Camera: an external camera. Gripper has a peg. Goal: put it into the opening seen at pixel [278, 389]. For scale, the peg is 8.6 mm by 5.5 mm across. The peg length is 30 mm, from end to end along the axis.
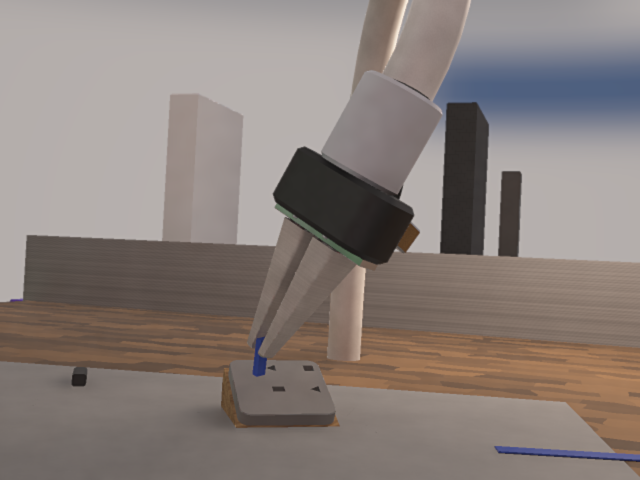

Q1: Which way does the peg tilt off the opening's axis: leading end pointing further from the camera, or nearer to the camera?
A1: nearer

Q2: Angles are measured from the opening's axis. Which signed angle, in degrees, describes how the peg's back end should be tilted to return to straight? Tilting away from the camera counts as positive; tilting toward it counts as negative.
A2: -9°

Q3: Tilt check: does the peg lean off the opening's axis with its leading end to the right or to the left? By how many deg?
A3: right, 2°

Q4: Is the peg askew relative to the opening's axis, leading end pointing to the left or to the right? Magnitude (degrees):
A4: right, 2°

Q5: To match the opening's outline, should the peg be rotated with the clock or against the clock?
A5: with

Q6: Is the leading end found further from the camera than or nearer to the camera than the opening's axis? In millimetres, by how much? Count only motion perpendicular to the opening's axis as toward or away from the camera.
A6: further, 4 mm

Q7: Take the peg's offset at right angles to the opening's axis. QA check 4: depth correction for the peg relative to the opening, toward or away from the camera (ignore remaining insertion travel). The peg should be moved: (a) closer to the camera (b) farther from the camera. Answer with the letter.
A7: a

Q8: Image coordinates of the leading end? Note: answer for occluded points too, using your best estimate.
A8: [258, 374]

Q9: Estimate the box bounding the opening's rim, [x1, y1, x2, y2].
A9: [271, 386, 285, 391]

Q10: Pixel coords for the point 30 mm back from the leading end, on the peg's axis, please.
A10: [262, 338]

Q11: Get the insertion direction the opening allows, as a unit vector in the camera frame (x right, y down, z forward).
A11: [-0.15, 0.92, 0.37]

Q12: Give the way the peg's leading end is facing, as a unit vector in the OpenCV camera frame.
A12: [-0.13, 0.97, 0.21]

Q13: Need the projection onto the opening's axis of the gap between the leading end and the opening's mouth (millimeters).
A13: 8 mm

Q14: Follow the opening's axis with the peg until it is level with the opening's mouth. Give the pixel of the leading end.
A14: [257, 383]
